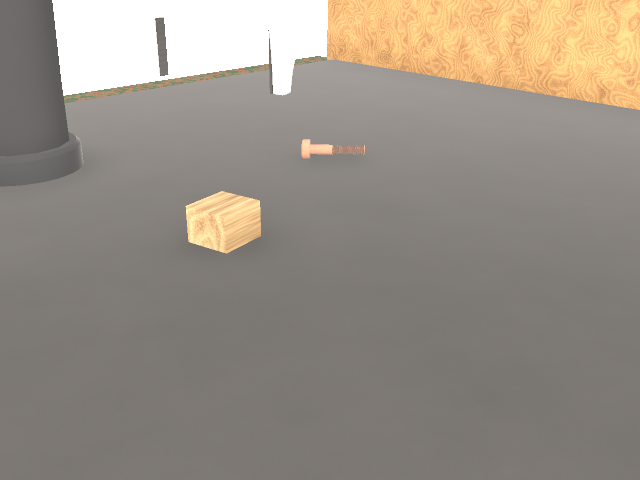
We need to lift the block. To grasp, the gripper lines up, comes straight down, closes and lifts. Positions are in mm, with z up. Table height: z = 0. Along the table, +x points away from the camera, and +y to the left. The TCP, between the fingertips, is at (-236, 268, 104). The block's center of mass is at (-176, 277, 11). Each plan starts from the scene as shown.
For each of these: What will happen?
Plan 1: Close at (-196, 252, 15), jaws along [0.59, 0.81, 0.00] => A finger hits the block on the way in.
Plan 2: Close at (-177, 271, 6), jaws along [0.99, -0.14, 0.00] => It's held firmly, and lifts cleanly.
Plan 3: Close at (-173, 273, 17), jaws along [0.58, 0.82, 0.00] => It's held firmly, and lifts cleanly.
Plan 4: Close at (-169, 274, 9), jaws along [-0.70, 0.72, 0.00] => It's held firmly, and lifts cleanly.
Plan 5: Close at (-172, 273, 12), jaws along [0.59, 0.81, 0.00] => It's held firmly, and lifts cleanly.
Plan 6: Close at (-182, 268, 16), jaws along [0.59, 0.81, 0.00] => It's held firmly, and lifts cleanly.
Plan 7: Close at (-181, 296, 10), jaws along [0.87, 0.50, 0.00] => It slips out as the fingers close.
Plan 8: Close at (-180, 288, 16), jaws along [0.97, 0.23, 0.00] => It slips out as the fingers close.
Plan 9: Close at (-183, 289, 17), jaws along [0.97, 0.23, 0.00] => It slips out as the fingers close.
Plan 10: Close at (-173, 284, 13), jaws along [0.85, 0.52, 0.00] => It's held firmly, and lifts cleanly.
